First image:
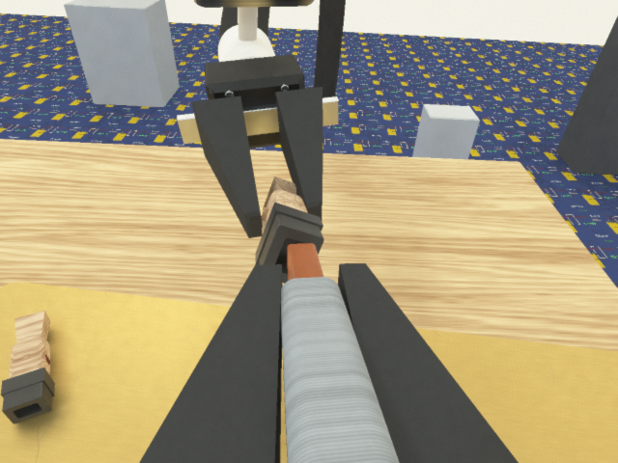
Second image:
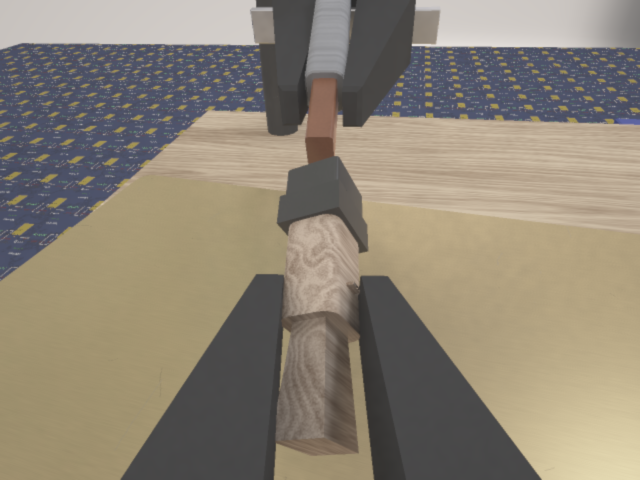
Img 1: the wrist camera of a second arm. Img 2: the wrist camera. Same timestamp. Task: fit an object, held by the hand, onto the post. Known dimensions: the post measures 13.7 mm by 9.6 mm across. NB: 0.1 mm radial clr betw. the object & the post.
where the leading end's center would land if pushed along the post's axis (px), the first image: [293, 271]
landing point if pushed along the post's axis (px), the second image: [328, 158]
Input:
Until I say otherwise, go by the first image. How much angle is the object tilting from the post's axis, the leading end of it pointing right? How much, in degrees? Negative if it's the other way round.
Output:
2
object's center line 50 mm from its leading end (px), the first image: [282, 214]
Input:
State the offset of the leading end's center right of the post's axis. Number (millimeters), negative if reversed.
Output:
-3.1
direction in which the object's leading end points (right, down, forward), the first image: [0.15, 0.35, -0.93]
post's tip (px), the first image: [301, 262]
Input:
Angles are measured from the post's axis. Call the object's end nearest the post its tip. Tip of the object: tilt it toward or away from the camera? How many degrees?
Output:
Toward, 2°
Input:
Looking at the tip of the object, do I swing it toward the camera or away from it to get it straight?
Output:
Toward
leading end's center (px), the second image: [326, 184]
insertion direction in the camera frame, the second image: [0.05, -0.83, 0.56]
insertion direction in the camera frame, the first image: [0.11, 0.32, -0.94]
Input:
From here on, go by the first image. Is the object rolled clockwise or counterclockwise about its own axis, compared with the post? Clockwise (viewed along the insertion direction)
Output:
counterclockwise
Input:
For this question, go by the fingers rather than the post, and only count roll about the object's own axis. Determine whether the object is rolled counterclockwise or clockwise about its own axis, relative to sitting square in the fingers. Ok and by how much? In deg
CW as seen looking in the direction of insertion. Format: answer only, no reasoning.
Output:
counterclockwise, 28 degrees
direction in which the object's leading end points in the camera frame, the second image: [0.02, -0.81, 0.59]
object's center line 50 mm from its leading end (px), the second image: [321, 321]
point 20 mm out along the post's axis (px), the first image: [297, 241]
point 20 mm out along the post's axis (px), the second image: [315, 196]
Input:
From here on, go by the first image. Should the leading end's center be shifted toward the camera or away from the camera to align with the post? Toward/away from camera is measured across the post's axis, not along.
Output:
toward
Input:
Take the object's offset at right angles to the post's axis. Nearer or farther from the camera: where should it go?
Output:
nearer
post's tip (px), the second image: [320, 151]
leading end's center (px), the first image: [291, 257]
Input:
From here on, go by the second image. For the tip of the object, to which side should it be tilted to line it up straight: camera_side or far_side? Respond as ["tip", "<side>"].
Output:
["tip", "camera_side"]
